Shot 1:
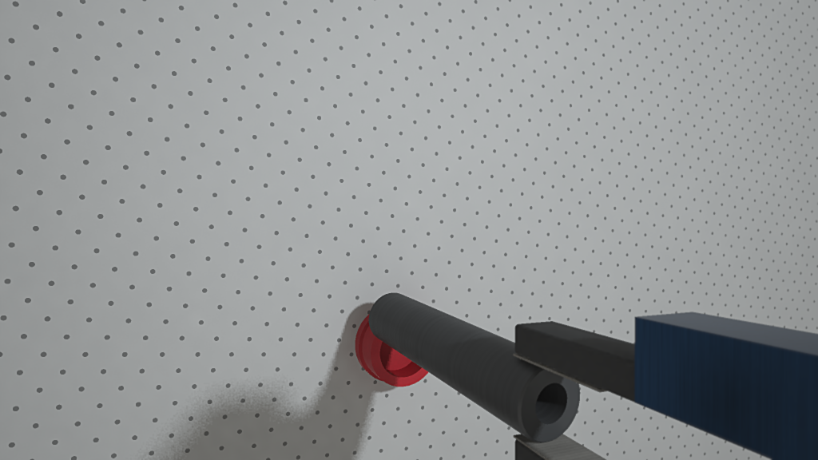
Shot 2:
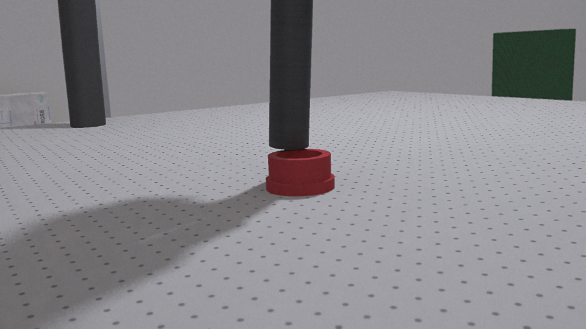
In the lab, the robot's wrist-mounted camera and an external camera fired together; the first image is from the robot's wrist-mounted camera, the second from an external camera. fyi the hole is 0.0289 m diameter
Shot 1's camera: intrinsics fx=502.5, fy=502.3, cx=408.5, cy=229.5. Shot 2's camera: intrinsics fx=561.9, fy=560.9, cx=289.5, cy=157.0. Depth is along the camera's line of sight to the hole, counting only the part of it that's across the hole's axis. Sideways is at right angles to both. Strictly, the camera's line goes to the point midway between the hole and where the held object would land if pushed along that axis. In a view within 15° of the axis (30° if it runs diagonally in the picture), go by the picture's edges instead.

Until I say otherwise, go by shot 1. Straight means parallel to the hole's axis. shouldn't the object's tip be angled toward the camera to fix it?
no
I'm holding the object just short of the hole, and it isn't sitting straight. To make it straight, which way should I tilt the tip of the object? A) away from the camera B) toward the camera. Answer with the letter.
A
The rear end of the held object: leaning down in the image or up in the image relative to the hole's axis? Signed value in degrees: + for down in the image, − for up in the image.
0
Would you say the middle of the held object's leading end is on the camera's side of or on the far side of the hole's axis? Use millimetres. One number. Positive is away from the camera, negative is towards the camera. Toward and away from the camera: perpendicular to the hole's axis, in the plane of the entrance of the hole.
-17.8
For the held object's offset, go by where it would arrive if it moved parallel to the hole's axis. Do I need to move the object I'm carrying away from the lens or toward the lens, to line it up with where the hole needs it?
I need to move it away from the lens.
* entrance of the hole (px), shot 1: (405, 350)
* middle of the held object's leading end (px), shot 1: (391, 317)
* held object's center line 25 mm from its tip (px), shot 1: (413, 329)
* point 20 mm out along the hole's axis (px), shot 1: (420, 360)
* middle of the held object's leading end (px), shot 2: (288, 145)
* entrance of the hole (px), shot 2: (299, 154)
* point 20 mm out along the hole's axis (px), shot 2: (297, 122)
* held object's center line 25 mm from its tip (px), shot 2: (289, 107)
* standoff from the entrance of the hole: 2.4 mm
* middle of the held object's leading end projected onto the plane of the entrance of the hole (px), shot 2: (288, 148)
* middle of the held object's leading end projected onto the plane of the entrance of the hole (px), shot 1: (390, 316)
